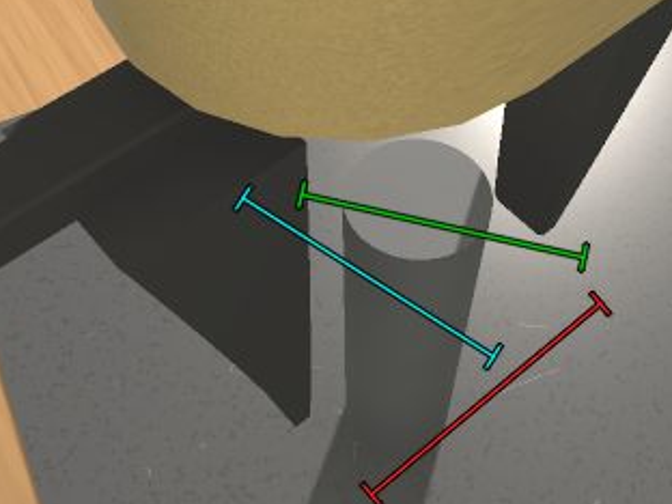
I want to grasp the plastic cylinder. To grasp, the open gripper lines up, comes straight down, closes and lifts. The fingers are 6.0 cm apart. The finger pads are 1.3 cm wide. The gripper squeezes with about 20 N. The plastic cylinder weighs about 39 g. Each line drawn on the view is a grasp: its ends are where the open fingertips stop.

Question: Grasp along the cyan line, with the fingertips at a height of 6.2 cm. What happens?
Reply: It's held firmly, and lifts cleanly.
